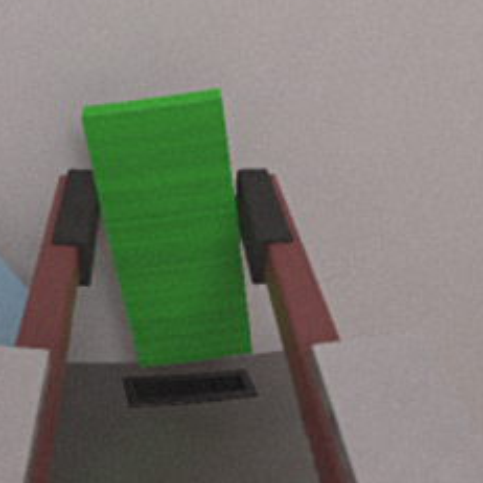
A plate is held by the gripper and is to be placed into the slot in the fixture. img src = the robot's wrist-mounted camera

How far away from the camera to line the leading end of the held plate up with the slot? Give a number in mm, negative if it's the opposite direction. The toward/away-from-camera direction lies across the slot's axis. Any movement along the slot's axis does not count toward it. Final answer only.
-0.3
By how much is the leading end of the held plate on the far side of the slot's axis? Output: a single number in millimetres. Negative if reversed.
0.3
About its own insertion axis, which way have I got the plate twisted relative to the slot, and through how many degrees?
Clockwise, through 10.8 degrees.
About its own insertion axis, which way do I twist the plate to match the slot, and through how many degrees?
Counterclockwise, through 10.8 degrees.
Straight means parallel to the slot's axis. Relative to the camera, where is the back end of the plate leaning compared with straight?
Toward the camera
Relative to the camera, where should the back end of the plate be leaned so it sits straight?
Away from the camera
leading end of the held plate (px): x=196, y=354
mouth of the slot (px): x=190, y=386
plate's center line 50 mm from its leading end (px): x=171, y=217
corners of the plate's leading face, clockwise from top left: x=140, y=354, x=250, y=340, x=252, y=353, x=140, y=367
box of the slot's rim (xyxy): [133, 374, 247, 398]
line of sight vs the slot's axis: 43.7 deg
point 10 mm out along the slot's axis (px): x=197, y=364
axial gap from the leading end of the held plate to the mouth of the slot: 13.2 mm
